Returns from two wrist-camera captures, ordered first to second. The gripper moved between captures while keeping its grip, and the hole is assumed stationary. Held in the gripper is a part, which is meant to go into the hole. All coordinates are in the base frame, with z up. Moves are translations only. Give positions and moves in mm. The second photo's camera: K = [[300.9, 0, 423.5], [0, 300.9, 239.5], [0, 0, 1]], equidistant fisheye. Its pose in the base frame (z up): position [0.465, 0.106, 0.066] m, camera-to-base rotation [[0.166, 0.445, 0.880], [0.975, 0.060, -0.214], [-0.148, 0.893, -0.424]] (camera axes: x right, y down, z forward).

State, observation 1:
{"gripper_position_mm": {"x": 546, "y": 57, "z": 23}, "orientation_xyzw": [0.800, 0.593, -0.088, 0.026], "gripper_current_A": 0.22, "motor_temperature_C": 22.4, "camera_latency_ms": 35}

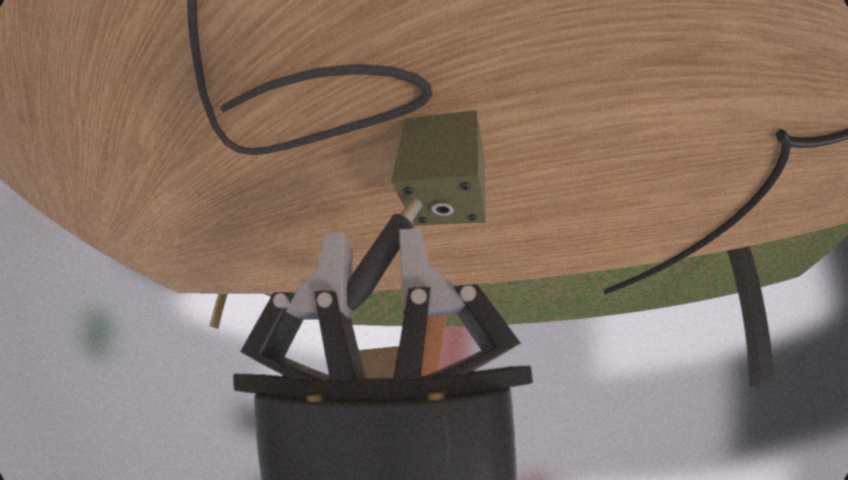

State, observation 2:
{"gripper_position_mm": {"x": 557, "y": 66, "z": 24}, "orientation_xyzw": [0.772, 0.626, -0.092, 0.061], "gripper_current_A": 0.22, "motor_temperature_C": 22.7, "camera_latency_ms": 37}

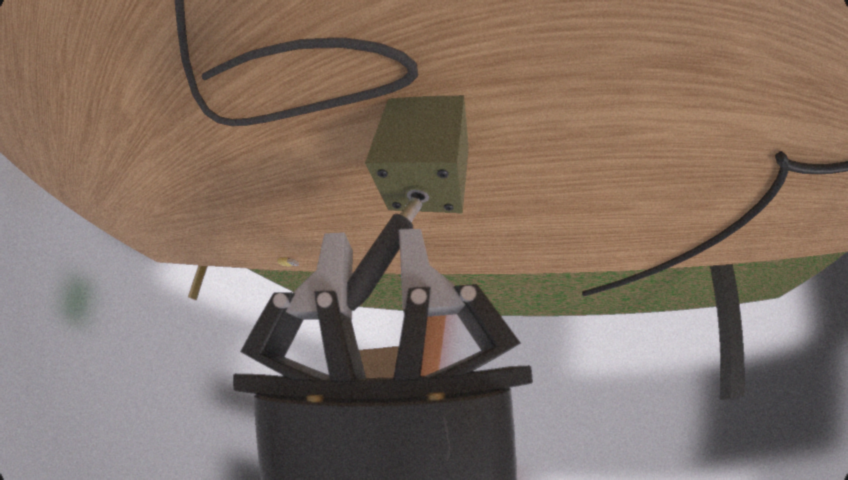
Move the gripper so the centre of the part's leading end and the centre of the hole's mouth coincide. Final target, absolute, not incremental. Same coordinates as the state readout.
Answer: {"x": 557, "y": 66, "z": 22}
